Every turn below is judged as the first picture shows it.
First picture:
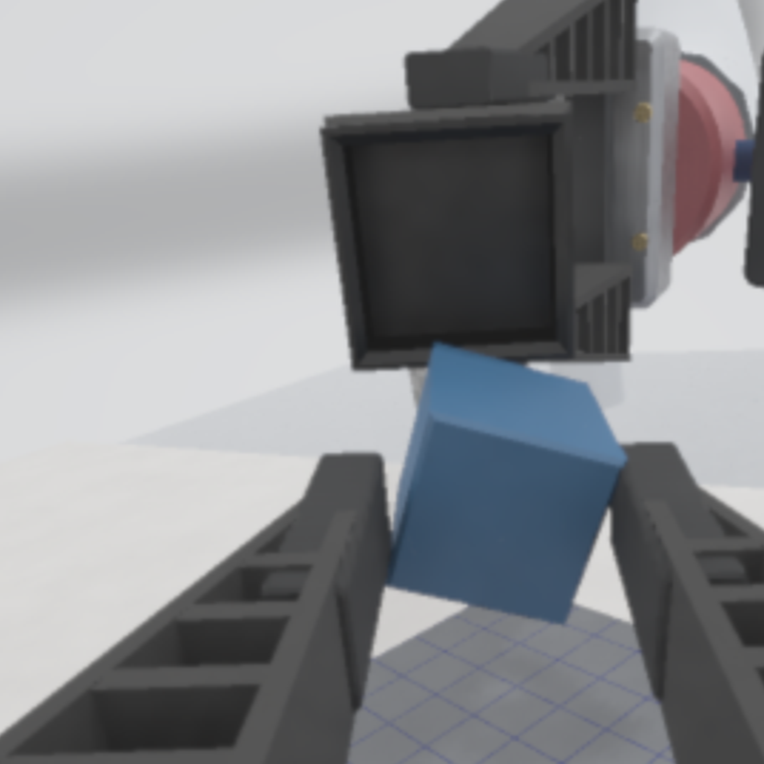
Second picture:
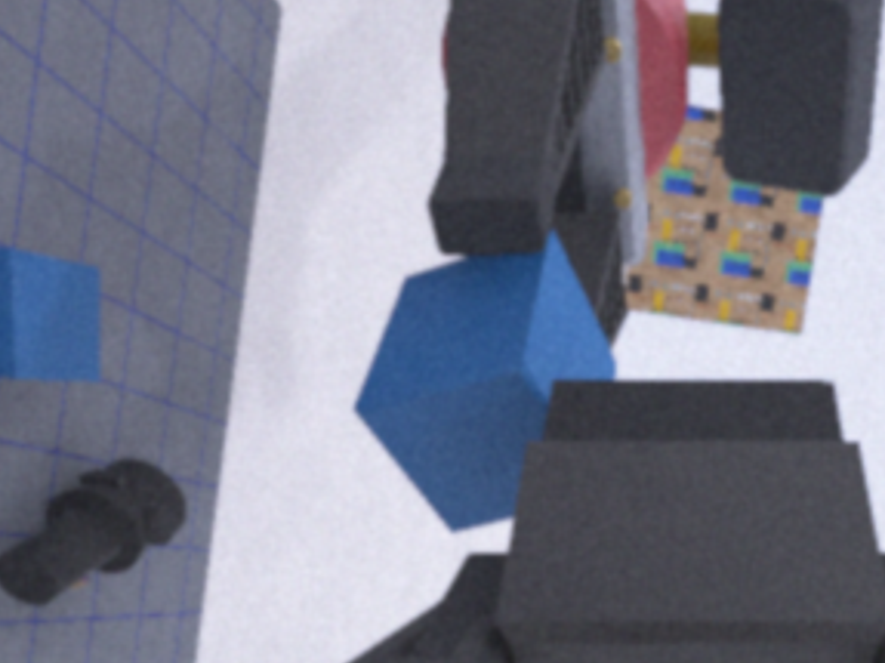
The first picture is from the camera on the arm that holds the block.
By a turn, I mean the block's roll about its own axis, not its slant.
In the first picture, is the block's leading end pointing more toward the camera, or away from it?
Away
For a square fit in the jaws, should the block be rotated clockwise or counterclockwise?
Counterclockwise
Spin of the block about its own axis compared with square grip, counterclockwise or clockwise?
Clockwise
